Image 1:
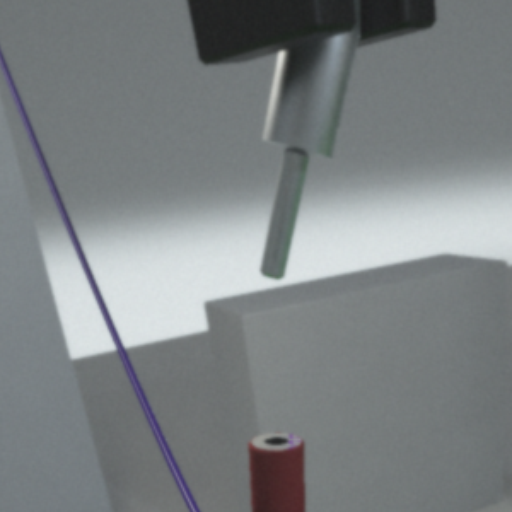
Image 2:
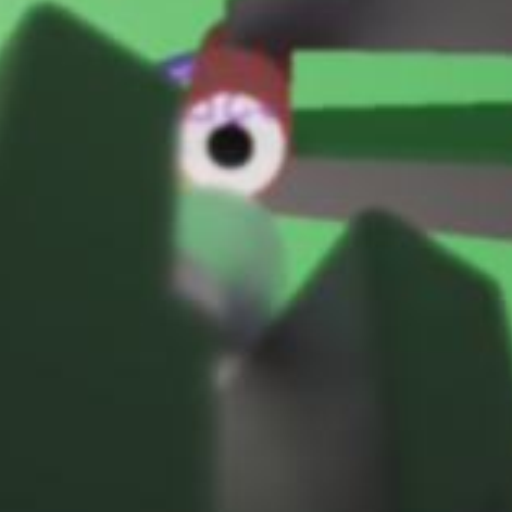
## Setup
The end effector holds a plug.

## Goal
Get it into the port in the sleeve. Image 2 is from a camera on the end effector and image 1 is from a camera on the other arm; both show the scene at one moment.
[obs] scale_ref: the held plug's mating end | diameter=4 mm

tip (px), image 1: [271, 277]
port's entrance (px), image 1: [276, 441]
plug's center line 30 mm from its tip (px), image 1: [317, 54]
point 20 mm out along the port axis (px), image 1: [272, 323]
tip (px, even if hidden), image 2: [234, 247]
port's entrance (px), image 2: [230, 146]
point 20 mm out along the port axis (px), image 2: [218, 217]
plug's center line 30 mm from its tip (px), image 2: [180, 288]
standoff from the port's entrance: 27.3 mm
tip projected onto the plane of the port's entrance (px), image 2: [247, 145]
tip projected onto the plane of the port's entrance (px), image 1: [276, 444]
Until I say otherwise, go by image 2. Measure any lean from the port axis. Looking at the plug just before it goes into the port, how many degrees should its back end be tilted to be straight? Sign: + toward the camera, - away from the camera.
-13°
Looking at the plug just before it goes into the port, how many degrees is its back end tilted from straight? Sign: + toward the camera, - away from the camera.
+13°
